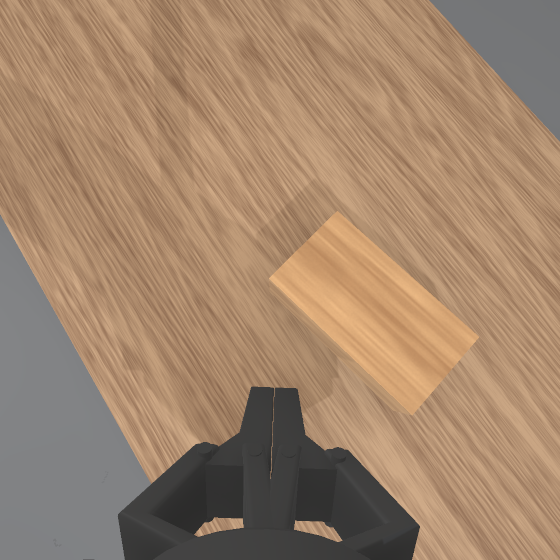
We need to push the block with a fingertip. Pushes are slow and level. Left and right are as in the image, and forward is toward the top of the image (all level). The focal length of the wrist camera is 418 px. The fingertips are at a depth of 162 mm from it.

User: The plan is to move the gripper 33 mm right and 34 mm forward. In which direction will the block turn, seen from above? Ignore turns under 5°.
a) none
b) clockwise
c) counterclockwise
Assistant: a

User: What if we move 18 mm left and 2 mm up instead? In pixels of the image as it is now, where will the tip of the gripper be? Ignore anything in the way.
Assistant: (226, 410)

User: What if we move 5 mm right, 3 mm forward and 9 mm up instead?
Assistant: (286, 404)
